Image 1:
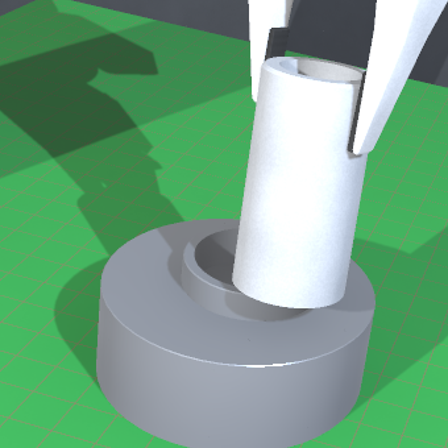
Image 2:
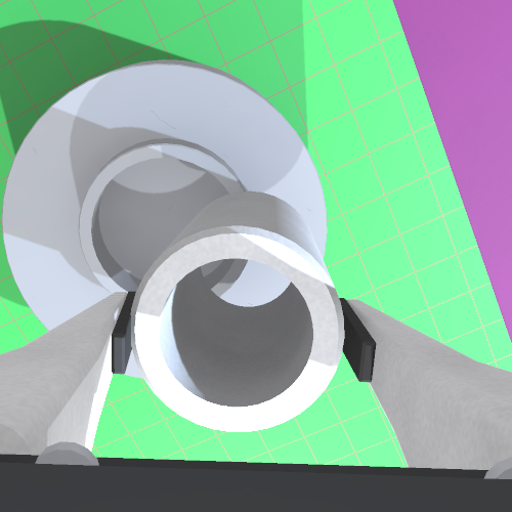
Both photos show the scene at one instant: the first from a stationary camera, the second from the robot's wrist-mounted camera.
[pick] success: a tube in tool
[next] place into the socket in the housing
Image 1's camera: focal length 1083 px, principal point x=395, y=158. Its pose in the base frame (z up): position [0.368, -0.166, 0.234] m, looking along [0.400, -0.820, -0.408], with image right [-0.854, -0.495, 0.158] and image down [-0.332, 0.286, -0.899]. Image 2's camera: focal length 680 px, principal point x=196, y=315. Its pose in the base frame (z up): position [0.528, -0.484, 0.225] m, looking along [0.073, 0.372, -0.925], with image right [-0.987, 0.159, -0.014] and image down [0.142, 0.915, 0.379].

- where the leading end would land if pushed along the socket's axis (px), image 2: x=247, y=256
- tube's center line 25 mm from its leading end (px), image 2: x=244, y=278
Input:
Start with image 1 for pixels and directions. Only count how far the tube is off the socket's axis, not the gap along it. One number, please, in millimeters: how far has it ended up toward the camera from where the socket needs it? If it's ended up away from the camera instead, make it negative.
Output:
+19.8 mm
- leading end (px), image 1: x=288, y=284
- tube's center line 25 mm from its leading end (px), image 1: x=299, y=212
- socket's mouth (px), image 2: x=165, y=233
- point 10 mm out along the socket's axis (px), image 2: x=163, y=243
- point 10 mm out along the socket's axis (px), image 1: x=257, y=232
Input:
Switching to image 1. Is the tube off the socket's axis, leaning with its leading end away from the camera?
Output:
no
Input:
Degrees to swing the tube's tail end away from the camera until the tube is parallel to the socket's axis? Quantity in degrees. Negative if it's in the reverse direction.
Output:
-9
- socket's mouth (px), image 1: x=254, y=257
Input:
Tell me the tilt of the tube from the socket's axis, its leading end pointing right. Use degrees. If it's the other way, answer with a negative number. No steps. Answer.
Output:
-1
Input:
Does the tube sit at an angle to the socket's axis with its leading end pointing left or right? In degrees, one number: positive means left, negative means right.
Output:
1
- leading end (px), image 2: x=248, y=259
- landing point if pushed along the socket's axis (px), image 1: x=287, y=292
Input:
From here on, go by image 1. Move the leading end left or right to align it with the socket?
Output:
left
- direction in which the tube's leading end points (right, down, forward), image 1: [-0.17, 0.95, 0.26]
